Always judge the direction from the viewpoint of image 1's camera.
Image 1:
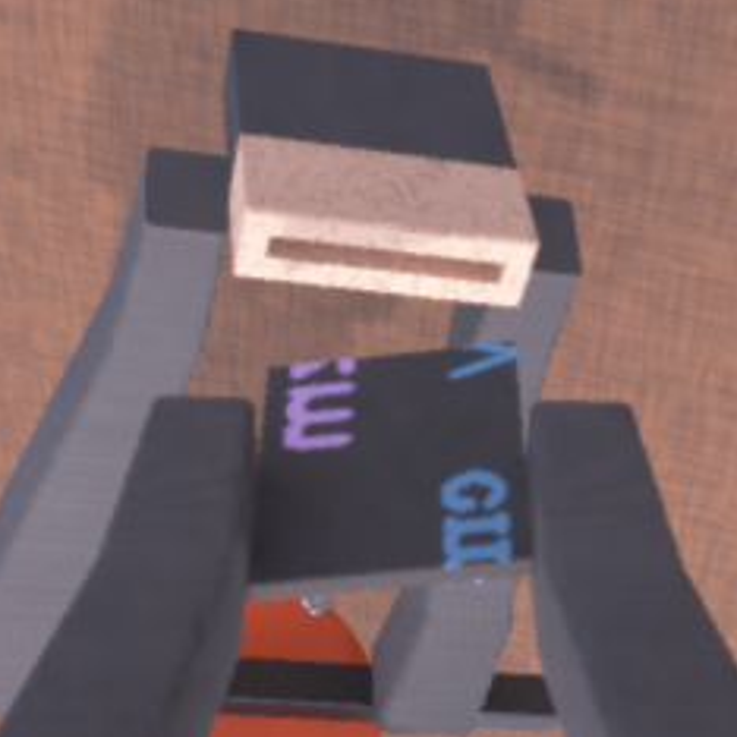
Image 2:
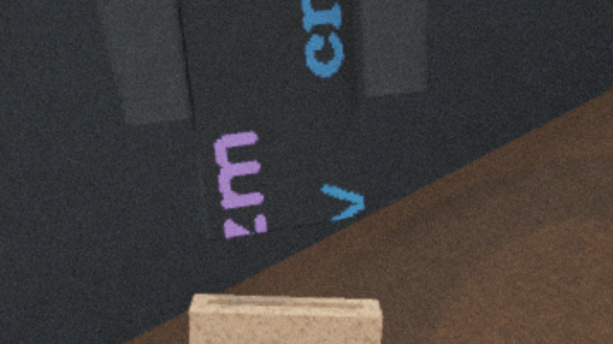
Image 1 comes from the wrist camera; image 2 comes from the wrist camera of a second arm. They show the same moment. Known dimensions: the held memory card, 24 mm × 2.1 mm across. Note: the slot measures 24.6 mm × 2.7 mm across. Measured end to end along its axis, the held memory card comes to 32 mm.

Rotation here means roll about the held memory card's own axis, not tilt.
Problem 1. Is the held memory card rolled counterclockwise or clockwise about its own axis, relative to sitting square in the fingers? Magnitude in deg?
counterclockwise, 8 degrees
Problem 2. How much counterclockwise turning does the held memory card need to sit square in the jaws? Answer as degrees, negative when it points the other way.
-8
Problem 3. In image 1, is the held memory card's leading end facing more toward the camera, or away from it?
away
